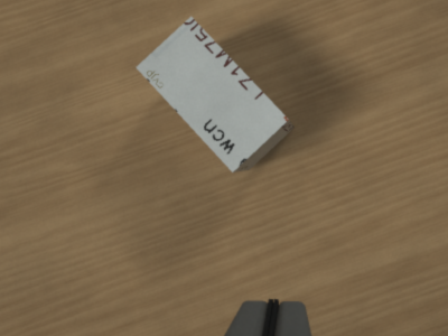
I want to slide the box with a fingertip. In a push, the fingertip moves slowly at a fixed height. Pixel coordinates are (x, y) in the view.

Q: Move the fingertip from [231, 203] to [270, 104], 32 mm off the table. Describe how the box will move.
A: It slides, and turns counterclockwise by about 35° (seen from above).
